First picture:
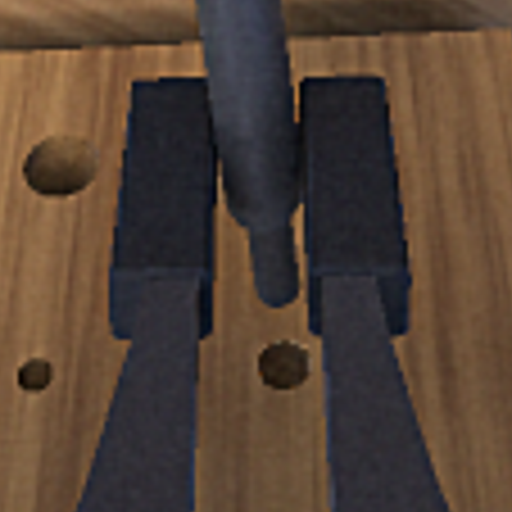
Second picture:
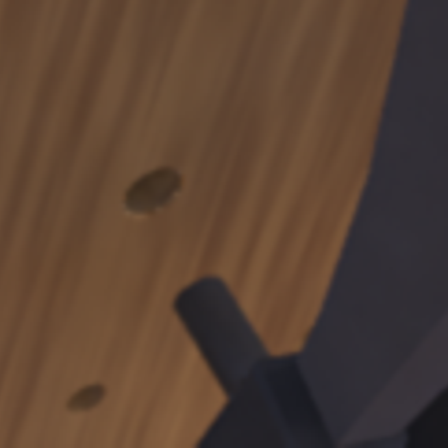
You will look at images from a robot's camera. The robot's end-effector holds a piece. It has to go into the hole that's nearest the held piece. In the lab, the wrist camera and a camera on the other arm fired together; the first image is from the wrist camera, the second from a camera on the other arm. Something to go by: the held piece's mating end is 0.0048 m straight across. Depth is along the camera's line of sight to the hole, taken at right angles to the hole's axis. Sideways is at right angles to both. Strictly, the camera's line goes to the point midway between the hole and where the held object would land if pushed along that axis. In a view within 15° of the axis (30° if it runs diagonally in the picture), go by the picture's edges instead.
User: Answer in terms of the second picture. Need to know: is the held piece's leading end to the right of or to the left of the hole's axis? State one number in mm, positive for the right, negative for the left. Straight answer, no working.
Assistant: -1.5
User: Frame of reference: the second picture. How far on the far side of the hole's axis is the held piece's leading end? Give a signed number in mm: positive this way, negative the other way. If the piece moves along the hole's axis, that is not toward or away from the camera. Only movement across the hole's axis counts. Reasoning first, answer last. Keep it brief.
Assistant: The second picture: tip at (197, 292), hole at (153, 192)
The first picture: tip at (278, 289), hole at (284, 364)
Let g be the gap along the axis, d the offset away from the second picture's camera, and s the offset to the right in the second picture
s ≈ -1.5 mm
In the second picture it looks 8.3 mm out along the axis: 0.84 g + 0.54 d = 8.3
In the first picture it looks 0.0 mm across the axis (right is positive): -0.52 d - 0.85 s = 0.0
Solving: g = 8.3 mm, d = 2.5 mm
Answer: 2.5
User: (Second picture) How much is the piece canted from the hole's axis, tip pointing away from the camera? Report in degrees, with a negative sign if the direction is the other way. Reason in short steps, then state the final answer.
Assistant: If it were straight, the piece would be seen about 60° from end-on
It's seen about 67° from end-on
Its rear end leans 67 - 60 = 7° further from the camera, so its tip points nearer to the camera
Answer: -7
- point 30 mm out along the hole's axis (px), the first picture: (269, 170)
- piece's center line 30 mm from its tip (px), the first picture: (247, 60)
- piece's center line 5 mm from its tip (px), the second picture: (230, 346)
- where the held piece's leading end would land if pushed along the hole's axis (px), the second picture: (147, 215)
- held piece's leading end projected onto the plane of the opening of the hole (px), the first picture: (282, 338)
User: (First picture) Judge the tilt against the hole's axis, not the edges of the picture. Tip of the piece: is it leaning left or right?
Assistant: Right.
